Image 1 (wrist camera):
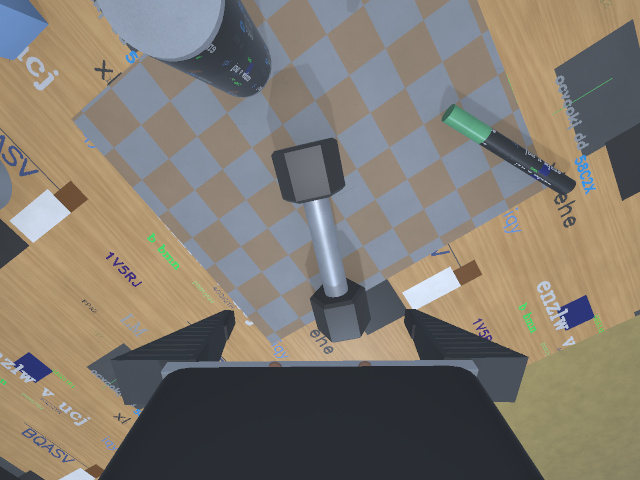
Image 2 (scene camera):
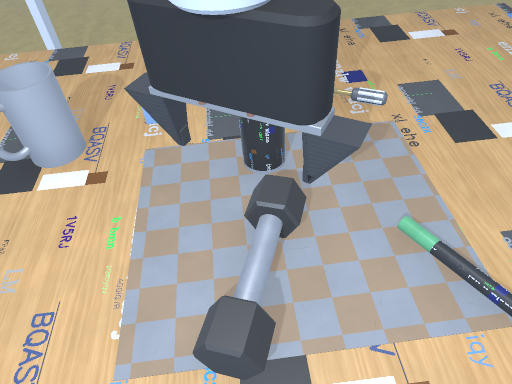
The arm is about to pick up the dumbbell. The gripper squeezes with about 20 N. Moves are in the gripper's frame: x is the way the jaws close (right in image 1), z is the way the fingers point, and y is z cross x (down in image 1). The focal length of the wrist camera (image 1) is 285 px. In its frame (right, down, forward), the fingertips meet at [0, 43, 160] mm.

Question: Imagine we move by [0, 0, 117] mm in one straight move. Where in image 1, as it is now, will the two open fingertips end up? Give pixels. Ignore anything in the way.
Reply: [269, 243] and [369, 242]

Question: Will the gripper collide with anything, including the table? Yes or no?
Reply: No

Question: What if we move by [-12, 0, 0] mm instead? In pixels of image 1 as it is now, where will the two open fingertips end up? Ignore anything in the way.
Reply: [214, 316] and [383, 315]

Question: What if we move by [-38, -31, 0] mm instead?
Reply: [156, 267] and [338, 266]
